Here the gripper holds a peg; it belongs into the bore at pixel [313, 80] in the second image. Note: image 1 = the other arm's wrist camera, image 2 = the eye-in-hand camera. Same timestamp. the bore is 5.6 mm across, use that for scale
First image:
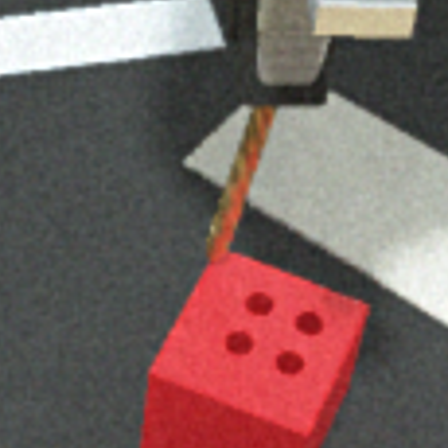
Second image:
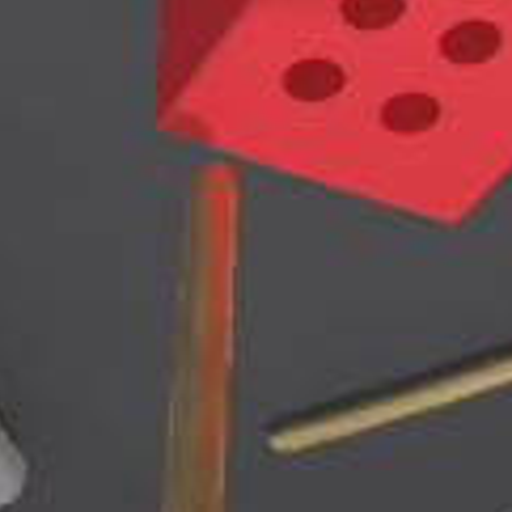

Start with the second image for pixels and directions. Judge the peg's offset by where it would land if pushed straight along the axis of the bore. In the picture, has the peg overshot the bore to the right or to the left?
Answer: It has overshot to the left.

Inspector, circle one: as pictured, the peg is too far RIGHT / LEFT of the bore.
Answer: Left

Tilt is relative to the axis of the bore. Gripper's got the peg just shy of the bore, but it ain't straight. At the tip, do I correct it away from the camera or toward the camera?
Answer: Toward

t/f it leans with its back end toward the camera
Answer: true

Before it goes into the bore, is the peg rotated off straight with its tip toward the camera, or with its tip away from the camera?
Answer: It's rotated with its tip away from the camera.

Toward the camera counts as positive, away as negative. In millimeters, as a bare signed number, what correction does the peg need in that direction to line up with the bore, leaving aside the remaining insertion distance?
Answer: 8

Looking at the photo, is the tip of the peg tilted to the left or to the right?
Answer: To the right.

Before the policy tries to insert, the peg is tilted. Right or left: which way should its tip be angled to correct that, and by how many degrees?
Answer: Left, 2 degrees
